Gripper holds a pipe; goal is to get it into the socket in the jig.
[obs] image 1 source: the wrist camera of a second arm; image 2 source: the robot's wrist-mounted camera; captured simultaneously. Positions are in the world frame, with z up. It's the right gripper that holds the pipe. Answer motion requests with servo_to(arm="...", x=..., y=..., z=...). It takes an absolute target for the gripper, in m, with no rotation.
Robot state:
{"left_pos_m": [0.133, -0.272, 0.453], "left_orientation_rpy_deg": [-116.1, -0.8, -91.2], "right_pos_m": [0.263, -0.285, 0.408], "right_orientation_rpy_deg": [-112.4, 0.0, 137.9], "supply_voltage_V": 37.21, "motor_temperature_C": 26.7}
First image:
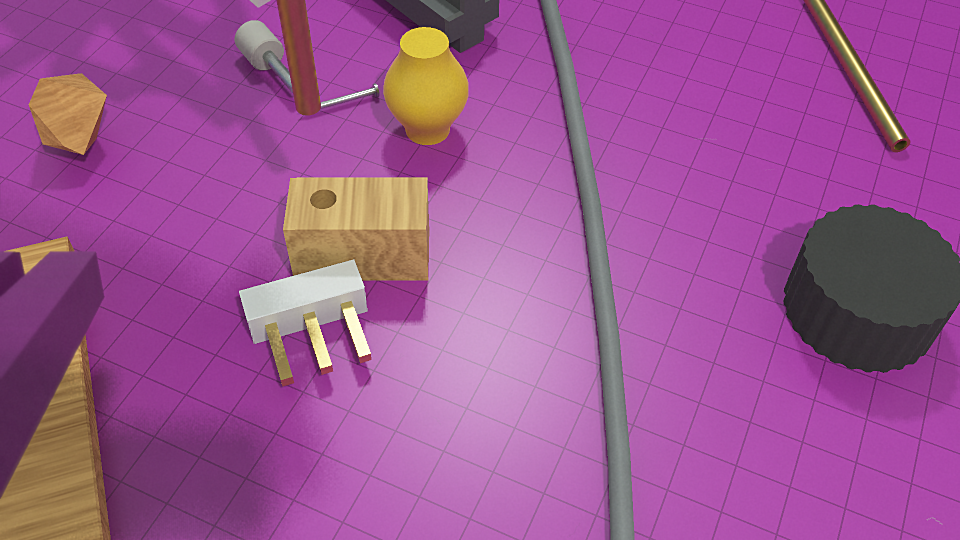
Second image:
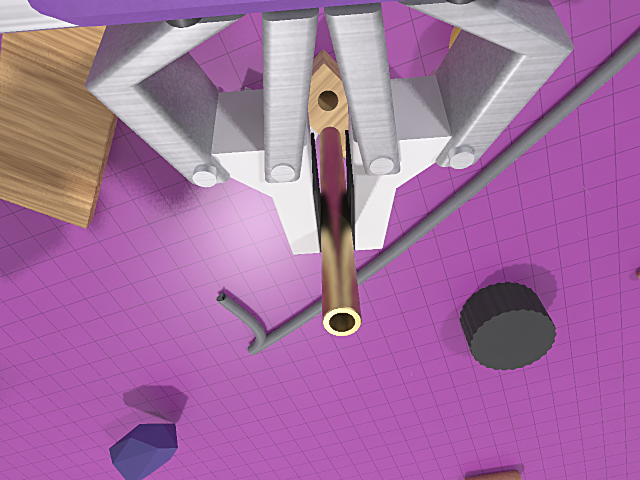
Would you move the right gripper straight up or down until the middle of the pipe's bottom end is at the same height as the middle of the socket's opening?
servo_to(arm="right", x=0.263, y=-0.285, z=0.369)

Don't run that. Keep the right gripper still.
servo_to(arm="right", x=0.263, y=-0.285, z=0.408)
